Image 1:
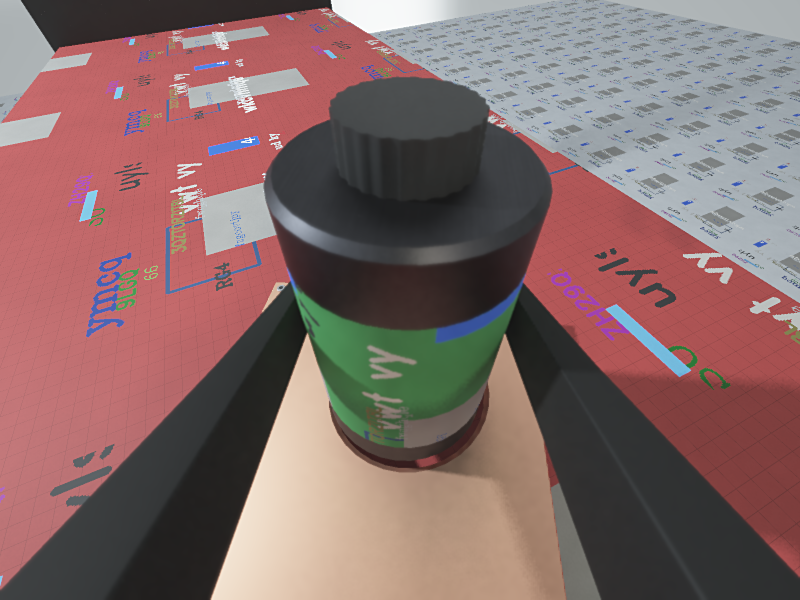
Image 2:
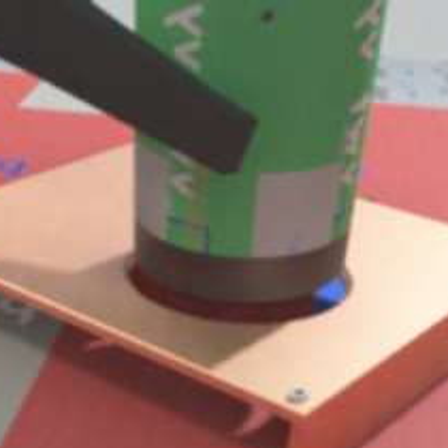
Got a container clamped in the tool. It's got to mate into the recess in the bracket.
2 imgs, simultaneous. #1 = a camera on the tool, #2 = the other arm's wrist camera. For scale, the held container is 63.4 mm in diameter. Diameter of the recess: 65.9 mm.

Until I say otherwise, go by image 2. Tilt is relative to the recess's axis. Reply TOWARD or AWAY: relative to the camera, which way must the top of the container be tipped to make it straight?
AWAY
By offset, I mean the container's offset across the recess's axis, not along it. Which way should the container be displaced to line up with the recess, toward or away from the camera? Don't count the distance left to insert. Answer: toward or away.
toward
